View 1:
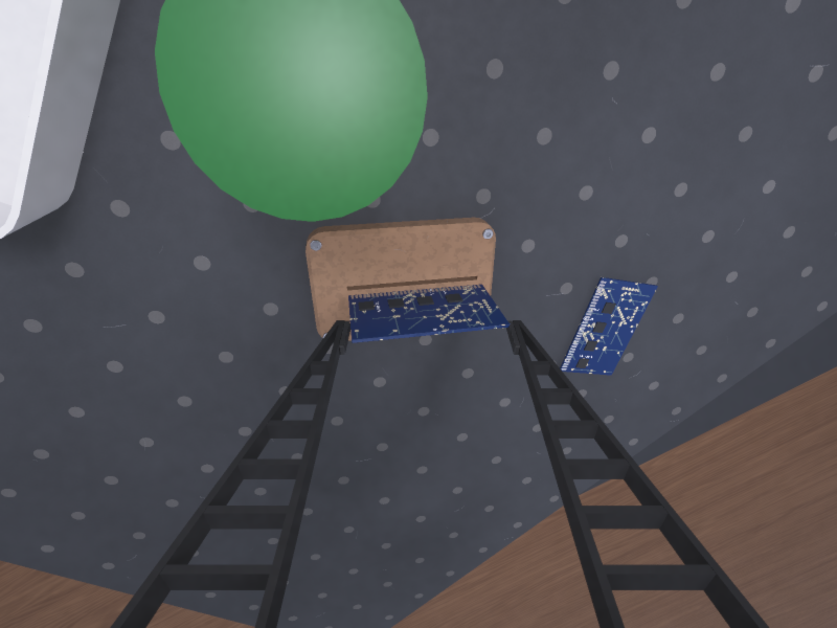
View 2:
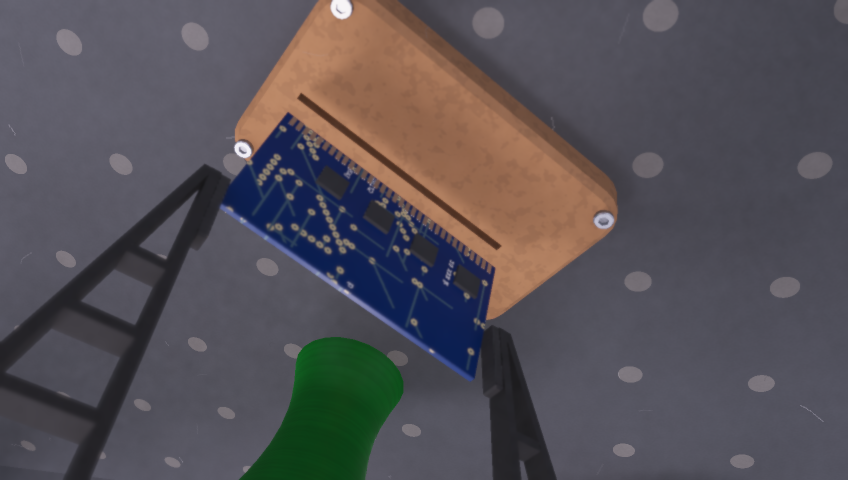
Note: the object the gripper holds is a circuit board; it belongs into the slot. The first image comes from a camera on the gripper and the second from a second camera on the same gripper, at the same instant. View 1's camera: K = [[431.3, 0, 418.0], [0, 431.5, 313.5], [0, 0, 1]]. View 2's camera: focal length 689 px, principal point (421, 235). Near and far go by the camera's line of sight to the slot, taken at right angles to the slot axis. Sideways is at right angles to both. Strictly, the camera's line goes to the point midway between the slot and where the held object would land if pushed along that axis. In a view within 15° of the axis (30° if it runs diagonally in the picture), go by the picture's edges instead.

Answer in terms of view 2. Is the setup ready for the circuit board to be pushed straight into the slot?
Yes. It's lined up and straight, so push it straight in.
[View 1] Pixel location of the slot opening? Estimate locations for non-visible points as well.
(413, 283)
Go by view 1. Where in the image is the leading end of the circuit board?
(416, 290)
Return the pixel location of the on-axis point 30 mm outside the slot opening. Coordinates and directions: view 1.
(424, 311)
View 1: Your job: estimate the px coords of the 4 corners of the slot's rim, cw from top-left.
(348, 286), (476, 276), (476, 280), (348, 290)
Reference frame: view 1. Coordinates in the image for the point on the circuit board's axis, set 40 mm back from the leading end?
(432, 332)
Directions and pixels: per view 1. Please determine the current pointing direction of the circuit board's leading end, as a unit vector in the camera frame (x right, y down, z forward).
[-0.17, -0.49, 0.85]
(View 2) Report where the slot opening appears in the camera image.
(403, 175)
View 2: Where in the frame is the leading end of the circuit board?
(394, 194)
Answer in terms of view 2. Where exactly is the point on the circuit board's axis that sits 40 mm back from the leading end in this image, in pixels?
(351, 294)
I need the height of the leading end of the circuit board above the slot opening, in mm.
9.5 mm
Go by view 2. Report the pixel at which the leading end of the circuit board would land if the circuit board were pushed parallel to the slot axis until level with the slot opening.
(403, 175)
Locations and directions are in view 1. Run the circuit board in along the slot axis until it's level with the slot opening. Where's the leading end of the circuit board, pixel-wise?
(413, 282)
